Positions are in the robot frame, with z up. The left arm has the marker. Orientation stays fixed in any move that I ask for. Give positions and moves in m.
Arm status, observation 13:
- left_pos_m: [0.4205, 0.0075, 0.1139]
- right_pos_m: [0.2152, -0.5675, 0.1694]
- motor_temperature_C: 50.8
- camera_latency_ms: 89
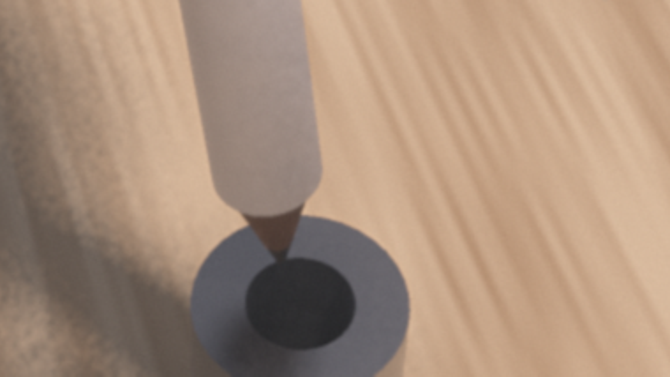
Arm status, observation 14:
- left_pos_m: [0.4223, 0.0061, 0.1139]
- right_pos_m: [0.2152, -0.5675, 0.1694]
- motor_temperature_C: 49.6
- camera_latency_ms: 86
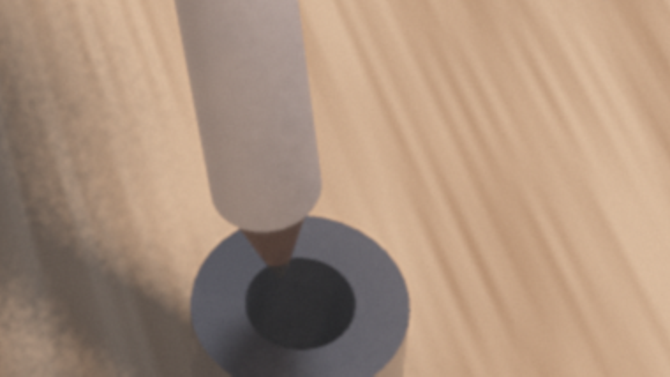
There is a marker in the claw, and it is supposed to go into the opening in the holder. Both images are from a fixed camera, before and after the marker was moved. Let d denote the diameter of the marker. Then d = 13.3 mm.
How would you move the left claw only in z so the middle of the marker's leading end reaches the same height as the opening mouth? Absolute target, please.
[0.4223, 0.0061, 0.1115]
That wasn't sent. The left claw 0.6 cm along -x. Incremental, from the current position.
[-0.0060, 0.0000, 0.0000]
